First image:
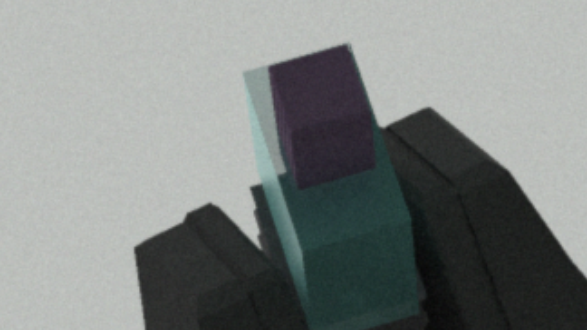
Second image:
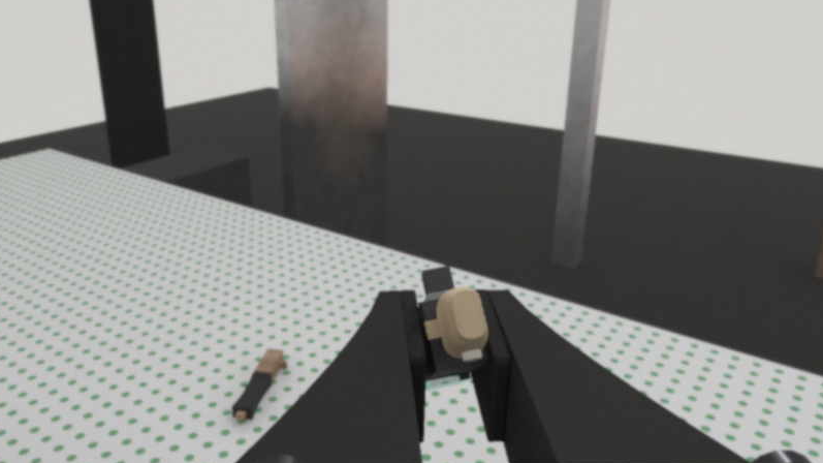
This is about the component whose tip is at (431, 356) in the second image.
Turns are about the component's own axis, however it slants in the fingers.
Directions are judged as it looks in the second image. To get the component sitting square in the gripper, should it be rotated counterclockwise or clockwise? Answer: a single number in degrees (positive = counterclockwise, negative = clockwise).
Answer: -10
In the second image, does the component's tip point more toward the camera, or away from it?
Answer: Away
